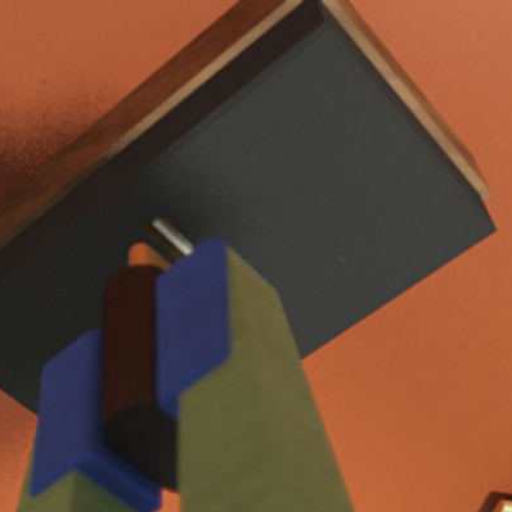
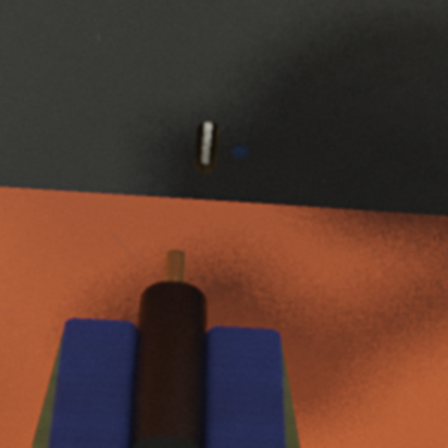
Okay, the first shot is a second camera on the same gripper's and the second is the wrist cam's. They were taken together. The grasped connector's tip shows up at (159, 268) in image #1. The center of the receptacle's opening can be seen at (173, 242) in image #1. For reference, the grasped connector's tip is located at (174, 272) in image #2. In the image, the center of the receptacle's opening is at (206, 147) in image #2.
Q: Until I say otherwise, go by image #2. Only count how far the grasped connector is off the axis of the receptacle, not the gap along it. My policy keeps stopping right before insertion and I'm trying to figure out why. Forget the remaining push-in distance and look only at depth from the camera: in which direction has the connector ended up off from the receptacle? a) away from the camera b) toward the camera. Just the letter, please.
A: a
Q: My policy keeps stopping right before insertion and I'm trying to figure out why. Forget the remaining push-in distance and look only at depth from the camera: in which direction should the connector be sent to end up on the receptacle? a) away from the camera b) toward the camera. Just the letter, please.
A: b
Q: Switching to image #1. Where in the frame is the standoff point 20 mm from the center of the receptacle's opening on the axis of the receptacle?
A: (179, 346)
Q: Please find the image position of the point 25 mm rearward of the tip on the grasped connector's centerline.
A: (165, 430)
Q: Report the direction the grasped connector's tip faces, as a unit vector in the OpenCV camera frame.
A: [-0.07, -0.64, 0.77]
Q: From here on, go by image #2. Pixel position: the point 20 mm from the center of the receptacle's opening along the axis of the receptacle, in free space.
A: (204, 265)
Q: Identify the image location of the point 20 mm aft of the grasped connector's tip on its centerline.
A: (168, 412)
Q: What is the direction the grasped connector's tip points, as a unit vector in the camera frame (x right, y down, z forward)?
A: [0.07, -0.59, 0.80]
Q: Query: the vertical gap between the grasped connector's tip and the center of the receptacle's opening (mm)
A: 15.3 mm
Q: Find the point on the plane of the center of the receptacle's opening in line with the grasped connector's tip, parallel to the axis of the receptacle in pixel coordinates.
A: (178, 184)
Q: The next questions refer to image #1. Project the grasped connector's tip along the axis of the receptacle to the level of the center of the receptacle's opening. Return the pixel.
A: (157, 193)
